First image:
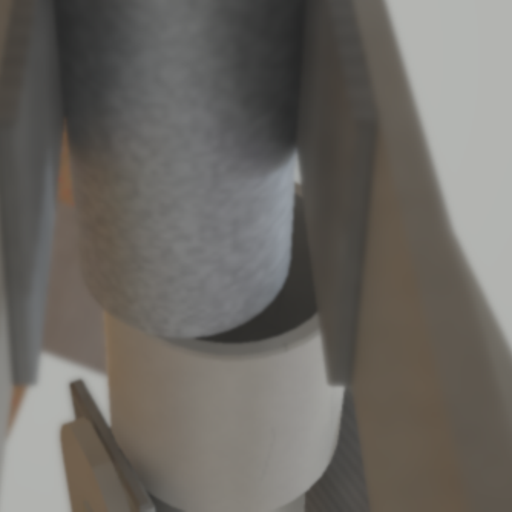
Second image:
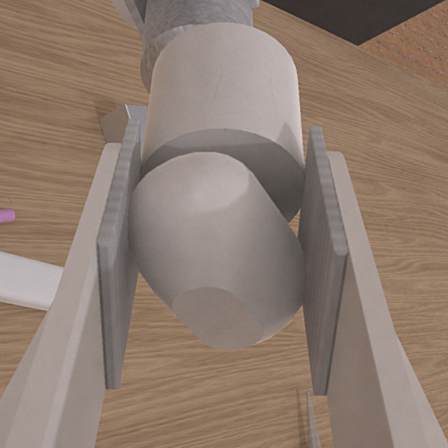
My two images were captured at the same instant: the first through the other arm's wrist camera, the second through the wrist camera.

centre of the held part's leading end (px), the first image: (229, 254)
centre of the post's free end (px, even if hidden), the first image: (184, 265)
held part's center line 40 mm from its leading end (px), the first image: (221, 502)
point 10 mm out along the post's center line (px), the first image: (185, 333)
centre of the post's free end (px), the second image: (197, 80)
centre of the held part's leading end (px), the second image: (225, 83)
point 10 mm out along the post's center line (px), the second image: (196, 122)
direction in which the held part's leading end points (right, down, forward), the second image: [0.01, -0.74, 0.68]
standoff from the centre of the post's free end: 0.6 mm
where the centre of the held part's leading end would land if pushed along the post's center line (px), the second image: (224, 81)
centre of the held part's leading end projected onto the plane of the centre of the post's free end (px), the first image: (229, 250)
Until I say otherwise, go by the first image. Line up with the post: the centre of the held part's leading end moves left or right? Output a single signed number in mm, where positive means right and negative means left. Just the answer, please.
-4.0
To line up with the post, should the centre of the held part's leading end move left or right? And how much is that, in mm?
left, 4.0 mm
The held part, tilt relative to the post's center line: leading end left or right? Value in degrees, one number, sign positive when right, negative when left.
0.7
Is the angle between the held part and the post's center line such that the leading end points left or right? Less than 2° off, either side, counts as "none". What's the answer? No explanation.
none
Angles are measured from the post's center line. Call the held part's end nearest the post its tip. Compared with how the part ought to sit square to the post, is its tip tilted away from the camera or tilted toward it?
Away from the camera
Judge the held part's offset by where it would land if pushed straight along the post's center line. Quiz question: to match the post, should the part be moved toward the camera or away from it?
Toward it
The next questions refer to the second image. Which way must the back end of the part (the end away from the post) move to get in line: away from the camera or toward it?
Away from the camera
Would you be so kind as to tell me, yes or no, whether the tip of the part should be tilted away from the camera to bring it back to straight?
No
